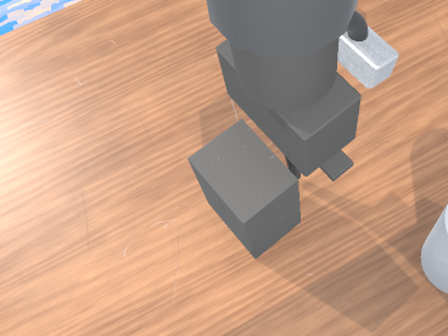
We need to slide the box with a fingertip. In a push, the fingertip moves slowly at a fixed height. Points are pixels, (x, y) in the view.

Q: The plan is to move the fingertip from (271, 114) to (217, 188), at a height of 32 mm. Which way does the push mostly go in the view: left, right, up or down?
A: down

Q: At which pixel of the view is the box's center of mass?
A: (248, 192)

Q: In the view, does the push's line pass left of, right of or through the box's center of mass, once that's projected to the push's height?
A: Left of it

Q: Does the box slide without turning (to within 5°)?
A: No.
